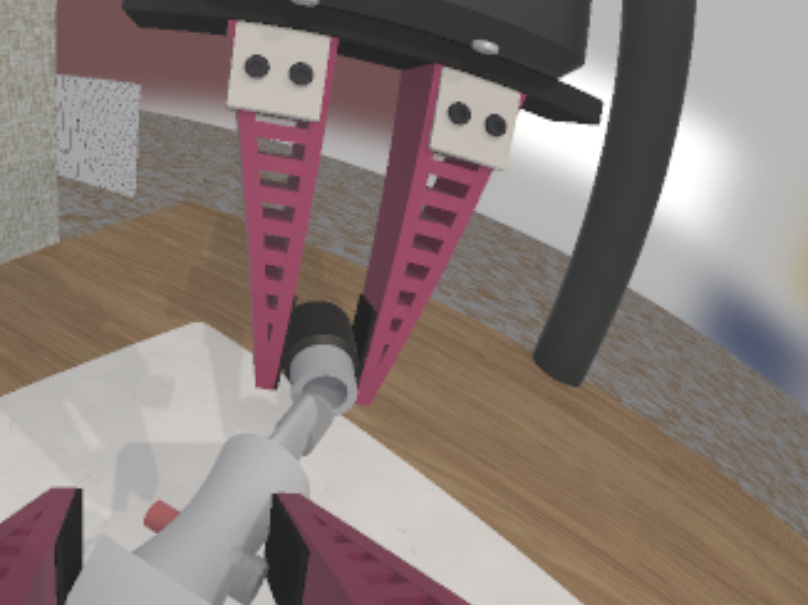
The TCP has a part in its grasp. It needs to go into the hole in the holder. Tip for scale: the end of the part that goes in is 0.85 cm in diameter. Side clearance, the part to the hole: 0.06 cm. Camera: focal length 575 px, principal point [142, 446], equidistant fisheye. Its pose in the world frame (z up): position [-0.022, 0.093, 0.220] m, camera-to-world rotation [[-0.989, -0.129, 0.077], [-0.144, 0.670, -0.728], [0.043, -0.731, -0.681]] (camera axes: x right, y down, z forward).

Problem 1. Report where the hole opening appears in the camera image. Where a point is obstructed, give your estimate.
[324, 394]

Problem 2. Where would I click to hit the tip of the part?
[315, 410]

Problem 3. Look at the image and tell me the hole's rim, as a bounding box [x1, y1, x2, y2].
[301, 376, 347, 411]

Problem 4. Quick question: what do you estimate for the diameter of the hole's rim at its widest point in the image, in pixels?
46 px

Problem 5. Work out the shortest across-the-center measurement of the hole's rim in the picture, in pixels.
35 px

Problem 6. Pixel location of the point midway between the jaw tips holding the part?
[175, 530]

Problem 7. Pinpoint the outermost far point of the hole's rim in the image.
[326, 411]

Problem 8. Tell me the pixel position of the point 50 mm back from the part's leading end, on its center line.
[170, 591]

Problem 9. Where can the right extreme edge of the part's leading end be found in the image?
[333, 413]

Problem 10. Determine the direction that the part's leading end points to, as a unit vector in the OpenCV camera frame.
[0.61, -0.58, 0.55]

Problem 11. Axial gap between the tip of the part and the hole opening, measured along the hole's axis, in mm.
5 mm

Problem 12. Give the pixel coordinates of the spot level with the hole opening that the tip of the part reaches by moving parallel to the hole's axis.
[313, 394]

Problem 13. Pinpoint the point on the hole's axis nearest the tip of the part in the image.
[326, 410]

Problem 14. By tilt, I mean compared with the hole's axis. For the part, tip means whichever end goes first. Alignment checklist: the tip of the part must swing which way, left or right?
left

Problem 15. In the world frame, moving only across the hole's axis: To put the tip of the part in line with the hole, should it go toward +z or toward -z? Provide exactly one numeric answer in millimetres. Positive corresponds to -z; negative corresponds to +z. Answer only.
0

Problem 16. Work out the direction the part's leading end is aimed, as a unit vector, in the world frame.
[-0.49, -0.87, 0.08]

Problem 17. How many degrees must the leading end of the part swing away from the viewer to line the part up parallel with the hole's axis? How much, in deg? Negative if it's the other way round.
-10

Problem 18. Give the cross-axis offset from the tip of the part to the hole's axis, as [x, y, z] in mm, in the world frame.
[-2.2, 0.0, 0.4]

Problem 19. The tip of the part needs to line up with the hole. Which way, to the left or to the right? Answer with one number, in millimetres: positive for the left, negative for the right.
-2
